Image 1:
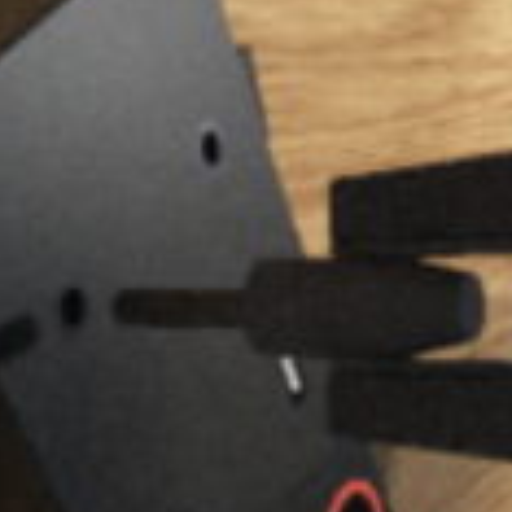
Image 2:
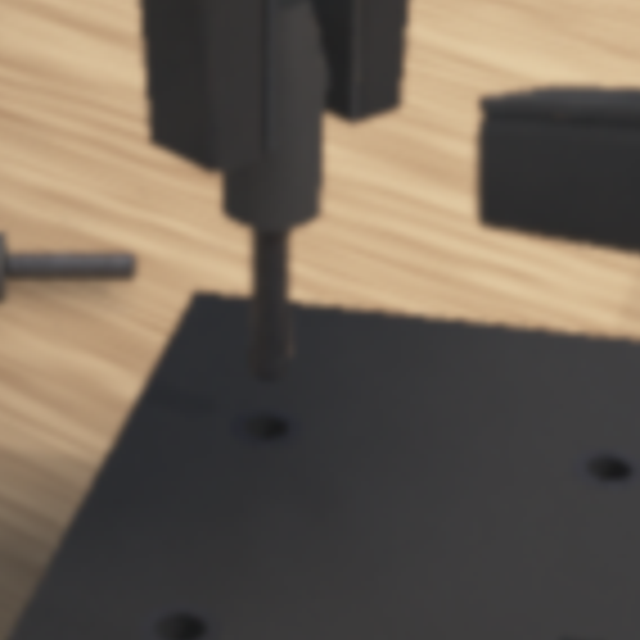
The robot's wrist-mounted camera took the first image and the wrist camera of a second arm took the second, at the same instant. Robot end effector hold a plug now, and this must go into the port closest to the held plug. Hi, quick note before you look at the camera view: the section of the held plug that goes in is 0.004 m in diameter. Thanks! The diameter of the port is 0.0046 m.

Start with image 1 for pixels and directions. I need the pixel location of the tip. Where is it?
(119, 308)
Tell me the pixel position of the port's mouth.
(72, 308)
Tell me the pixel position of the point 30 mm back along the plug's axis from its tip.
(377, 307)
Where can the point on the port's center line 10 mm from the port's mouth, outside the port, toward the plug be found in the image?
(148, 308)
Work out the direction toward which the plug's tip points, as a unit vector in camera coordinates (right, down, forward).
[-0.85, -0.02, 0.52]
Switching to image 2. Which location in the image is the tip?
(268, 374)
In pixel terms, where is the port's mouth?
(266, 427)
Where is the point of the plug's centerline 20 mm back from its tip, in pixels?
(271, 189)
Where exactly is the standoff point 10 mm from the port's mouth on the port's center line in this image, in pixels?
(267, 337)
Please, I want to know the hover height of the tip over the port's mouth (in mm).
6 mm
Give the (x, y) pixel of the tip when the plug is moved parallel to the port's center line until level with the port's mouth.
(268, 428)
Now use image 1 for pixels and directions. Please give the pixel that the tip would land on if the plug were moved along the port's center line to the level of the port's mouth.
(73, 308)
